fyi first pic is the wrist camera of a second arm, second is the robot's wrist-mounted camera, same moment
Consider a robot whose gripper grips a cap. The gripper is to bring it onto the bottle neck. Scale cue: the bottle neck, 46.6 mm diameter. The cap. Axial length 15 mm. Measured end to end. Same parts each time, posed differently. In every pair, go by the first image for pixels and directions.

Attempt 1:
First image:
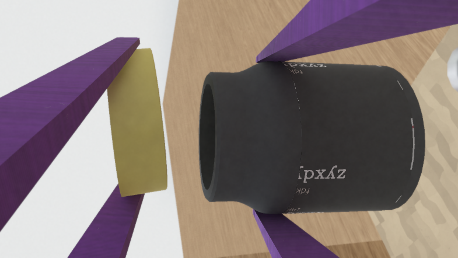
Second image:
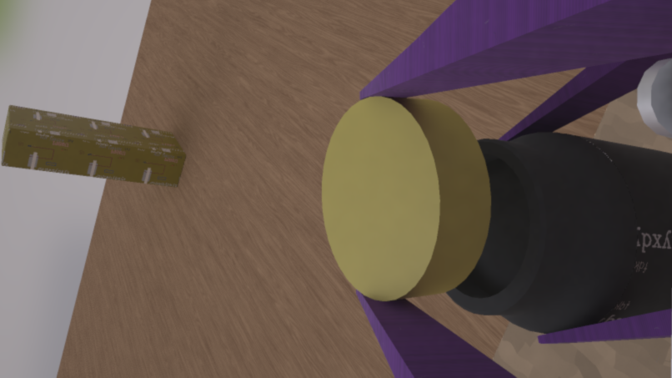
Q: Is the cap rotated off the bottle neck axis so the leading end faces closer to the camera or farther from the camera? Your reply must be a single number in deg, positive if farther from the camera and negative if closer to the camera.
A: 1
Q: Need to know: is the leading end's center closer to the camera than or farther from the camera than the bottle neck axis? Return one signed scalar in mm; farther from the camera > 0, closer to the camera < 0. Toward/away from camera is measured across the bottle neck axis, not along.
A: -1
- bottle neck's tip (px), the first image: [206, 135]
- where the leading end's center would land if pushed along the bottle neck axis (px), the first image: [207, 118]
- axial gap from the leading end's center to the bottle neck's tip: 18 mm

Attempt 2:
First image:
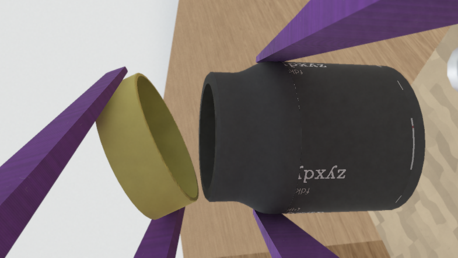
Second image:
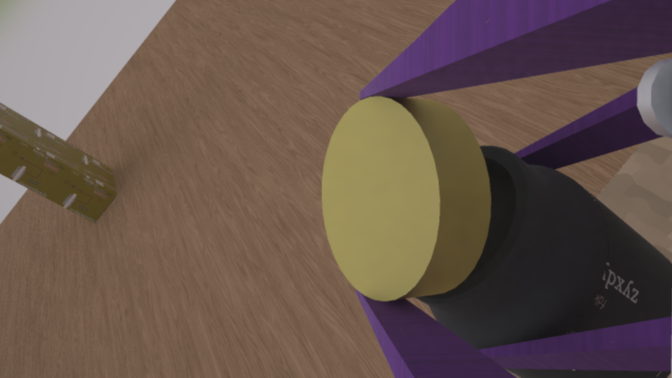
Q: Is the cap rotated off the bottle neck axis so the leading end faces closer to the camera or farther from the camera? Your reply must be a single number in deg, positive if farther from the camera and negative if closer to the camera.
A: -16
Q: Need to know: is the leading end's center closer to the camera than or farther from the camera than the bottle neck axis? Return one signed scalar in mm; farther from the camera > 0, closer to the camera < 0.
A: 0
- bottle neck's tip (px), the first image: [206, 135]
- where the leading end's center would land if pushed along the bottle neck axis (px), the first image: [206, 135]
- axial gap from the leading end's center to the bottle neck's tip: 14 mm

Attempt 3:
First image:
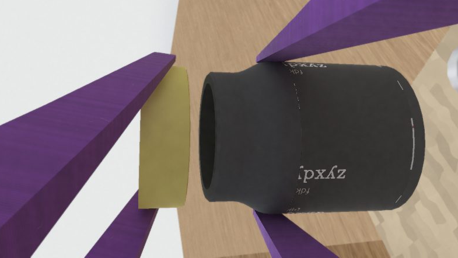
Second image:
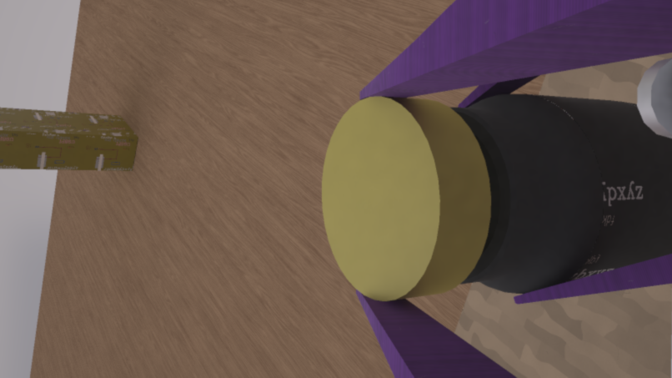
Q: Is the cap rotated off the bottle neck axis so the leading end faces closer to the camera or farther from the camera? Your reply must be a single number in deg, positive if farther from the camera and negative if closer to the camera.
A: 0
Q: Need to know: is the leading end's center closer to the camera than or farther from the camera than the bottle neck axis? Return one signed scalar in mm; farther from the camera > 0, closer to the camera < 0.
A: 0
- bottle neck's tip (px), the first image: [206, 135]
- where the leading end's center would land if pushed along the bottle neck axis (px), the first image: [206, 135]
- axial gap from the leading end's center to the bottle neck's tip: 9 mm

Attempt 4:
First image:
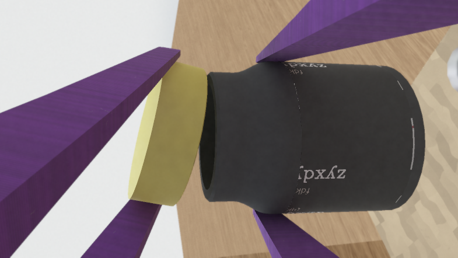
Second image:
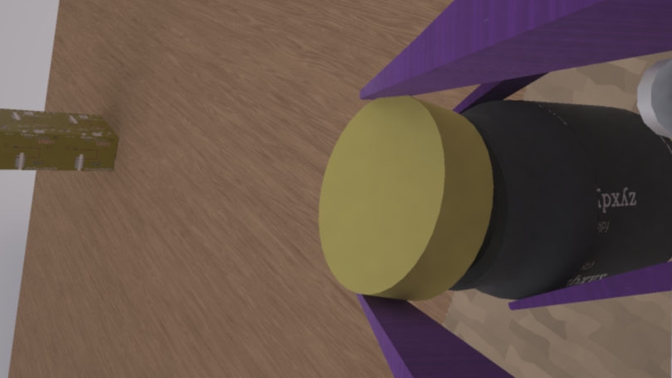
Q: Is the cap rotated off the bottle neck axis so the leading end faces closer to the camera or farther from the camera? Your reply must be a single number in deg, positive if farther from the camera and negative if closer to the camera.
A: 5
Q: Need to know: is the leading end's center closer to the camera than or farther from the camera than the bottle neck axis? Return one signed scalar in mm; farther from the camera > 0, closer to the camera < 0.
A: 0
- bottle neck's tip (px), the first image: [206, 135]
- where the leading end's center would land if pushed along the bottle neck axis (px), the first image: [206, 135]
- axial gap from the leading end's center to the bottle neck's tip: 7 mm
